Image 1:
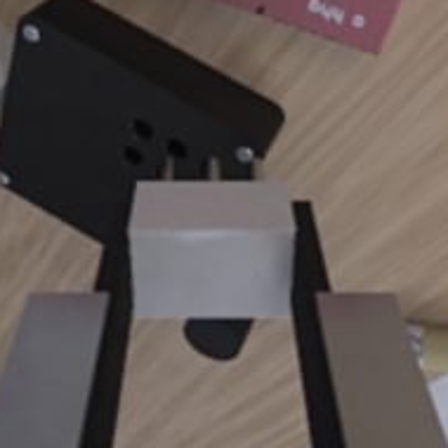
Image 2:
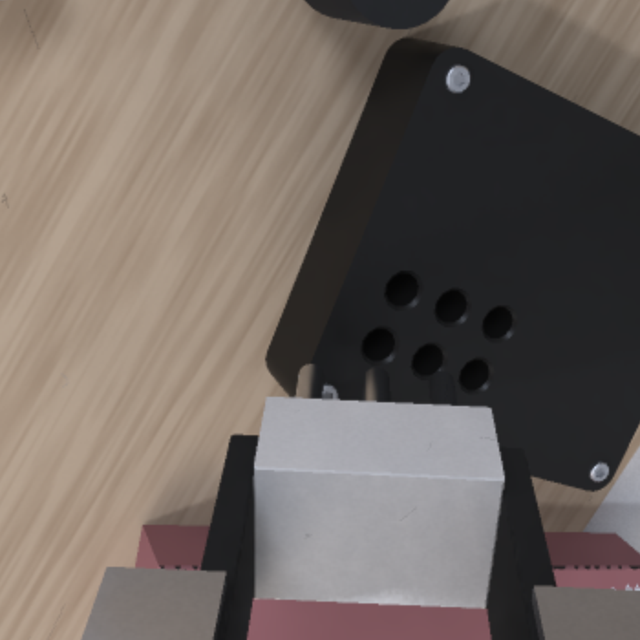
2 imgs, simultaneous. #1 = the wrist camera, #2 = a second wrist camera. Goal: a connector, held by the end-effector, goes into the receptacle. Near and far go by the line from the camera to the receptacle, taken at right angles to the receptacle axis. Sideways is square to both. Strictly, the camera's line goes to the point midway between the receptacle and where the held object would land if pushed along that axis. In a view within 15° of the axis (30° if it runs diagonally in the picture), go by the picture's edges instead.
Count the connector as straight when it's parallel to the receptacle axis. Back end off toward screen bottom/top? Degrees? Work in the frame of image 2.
Toward screen bottom, 19.7°
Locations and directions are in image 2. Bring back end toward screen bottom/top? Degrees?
Toward screen top, 19.7°
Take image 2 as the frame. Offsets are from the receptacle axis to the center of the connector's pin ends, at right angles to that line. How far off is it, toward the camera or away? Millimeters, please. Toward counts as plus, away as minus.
+9.8 mm
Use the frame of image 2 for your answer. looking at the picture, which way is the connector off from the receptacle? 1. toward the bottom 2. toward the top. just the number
1
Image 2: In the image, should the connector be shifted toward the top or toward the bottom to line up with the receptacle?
Toward the top
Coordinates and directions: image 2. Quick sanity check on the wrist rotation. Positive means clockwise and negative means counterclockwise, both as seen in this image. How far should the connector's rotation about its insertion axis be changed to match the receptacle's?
22.3°
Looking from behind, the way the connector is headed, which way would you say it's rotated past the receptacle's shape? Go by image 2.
Counterclockwise.
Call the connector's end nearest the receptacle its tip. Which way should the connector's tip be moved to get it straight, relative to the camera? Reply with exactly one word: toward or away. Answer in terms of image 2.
toward
